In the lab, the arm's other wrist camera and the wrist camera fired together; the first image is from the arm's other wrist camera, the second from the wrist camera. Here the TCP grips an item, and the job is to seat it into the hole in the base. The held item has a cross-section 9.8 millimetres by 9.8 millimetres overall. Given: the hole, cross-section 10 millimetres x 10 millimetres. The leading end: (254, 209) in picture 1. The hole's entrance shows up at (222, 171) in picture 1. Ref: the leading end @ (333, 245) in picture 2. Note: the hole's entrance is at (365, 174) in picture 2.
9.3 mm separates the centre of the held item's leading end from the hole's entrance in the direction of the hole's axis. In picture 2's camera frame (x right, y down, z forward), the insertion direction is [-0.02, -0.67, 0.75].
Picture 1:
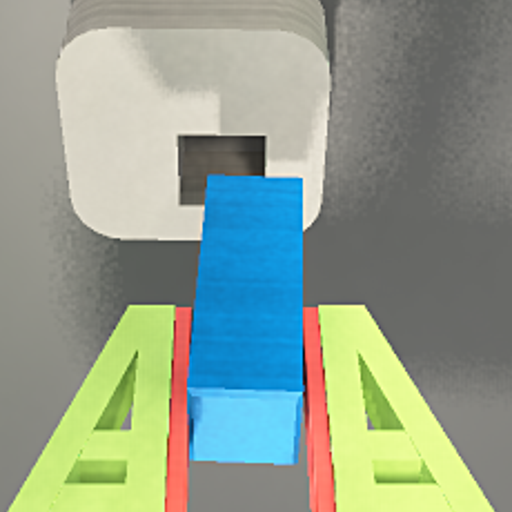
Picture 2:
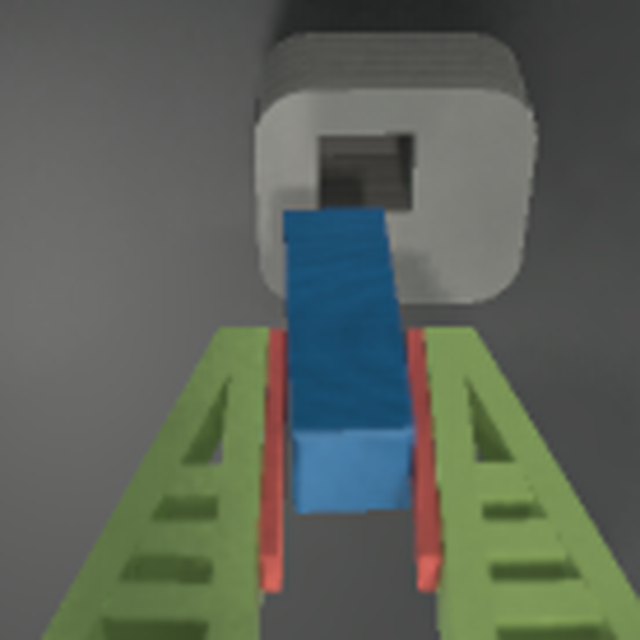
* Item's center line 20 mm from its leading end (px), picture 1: (248, 346)
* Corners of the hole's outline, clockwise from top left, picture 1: (177, 134), (267, 135), (265, 206), (179, 205)
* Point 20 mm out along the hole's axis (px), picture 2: (376, 302)
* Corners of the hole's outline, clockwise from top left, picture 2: (317, 134), (415, 134), (411, 212), (318, 213)
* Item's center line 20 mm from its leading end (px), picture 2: (345, 388)
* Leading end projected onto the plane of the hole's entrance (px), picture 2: (330, 190)
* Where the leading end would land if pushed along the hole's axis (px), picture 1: (254, 158)
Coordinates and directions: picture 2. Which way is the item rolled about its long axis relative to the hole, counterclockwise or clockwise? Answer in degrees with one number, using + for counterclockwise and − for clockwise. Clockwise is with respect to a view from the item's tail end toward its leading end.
0
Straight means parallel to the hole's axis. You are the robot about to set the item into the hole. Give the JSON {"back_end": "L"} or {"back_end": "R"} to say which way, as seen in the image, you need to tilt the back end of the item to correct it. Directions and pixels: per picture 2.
{"back_end": "L"}
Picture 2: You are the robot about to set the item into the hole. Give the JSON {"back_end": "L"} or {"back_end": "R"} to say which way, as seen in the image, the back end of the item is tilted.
{"back_end": "R"}
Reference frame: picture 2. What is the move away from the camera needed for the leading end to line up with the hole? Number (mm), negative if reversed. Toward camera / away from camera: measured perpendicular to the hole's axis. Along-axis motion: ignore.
-1.7
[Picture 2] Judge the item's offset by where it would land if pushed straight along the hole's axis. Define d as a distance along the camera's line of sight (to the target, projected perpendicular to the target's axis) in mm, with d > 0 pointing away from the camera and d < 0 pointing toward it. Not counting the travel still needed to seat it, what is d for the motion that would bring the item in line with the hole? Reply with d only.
-1.7
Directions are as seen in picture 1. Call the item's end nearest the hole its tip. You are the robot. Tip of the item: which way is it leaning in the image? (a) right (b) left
a
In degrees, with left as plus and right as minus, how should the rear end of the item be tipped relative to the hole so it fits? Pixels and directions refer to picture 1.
-2°
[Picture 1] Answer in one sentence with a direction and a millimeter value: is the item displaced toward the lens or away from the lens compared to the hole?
It is displaced 2.0 mm toward the lens.
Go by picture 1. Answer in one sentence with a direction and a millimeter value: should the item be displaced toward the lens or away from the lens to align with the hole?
It should be displaced 2.0 mm away from the lens.
